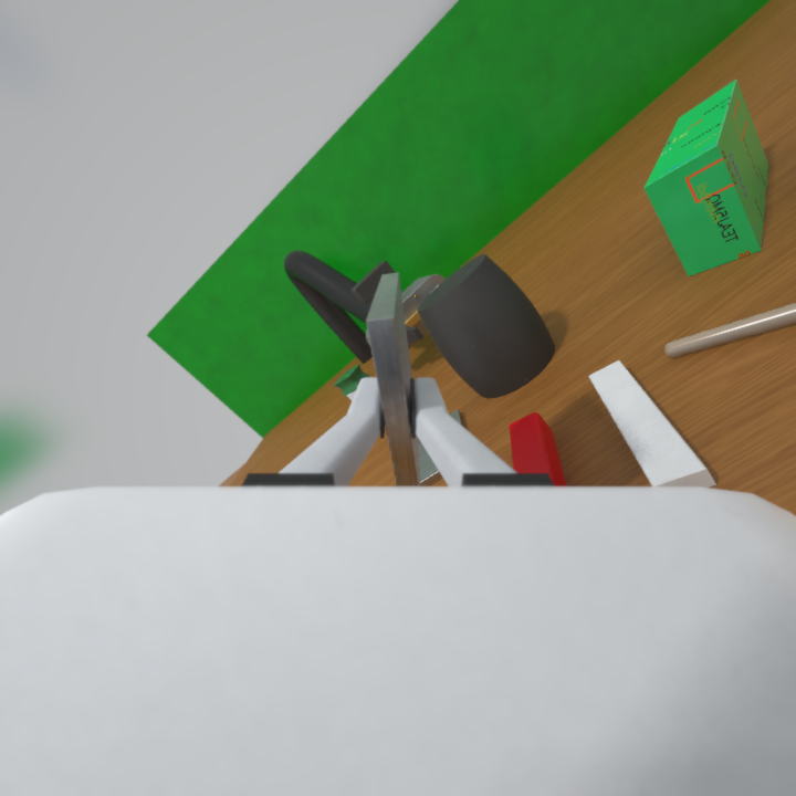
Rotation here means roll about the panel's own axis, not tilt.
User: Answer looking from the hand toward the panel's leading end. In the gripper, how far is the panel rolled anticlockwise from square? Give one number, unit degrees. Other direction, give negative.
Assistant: 8
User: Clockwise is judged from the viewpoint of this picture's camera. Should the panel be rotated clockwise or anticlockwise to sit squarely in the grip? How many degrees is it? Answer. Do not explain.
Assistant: clockwise, 8°
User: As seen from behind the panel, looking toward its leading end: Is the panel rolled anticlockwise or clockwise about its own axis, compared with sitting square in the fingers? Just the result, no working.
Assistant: anticlockwise
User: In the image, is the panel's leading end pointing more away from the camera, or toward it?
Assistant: away
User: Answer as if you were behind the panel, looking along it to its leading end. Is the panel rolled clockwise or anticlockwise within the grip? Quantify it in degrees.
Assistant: anticlockwise, 8°
